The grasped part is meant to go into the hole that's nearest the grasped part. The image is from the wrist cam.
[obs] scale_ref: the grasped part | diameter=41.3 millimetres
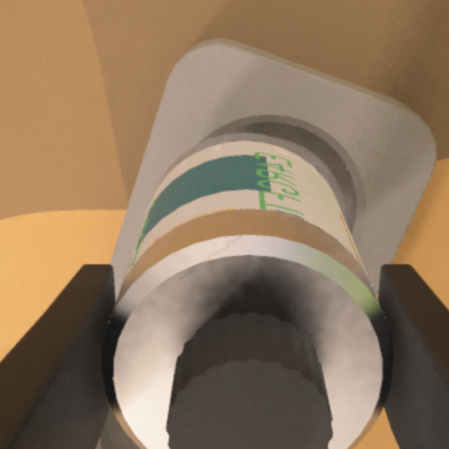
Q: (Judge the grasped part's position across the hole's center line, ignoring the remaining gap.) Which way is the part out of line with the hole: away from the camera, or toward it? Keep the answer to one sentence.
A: It is out of line toward the camera.

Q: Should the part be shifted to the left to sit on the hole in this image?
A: No
